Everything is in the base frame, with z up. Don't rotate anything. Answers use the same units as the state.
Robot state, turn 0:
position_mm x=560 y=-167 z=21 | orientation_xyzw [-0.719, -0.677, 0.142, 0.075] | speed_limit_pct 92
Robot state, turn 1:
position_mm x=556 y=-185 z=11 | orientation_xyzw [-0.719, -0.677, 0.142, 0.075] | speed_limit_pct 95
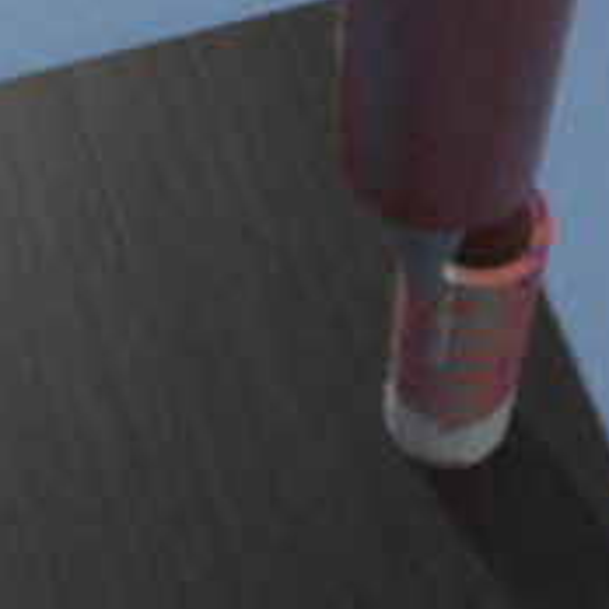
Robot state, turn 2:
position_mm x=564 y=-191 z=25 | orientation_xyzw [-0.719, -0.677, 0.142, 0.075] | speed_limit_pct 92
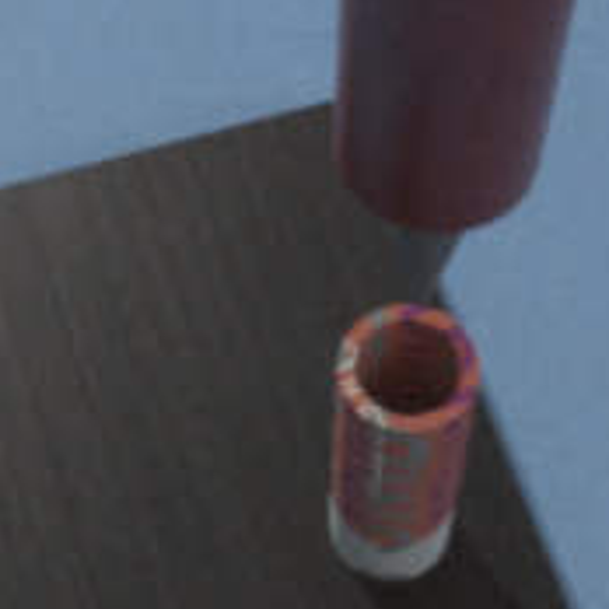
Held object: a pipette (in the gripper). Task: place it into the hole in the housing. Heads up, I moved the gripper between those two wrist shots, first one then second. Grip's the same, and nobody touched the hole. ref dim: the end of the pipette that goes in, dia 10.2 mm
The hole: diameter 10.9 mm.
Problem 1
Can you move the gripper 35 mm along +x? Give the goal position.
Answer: x=599 y=-191 z=25

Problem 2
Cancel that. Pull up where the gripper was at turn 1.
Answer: x=556 y=-185 z=11
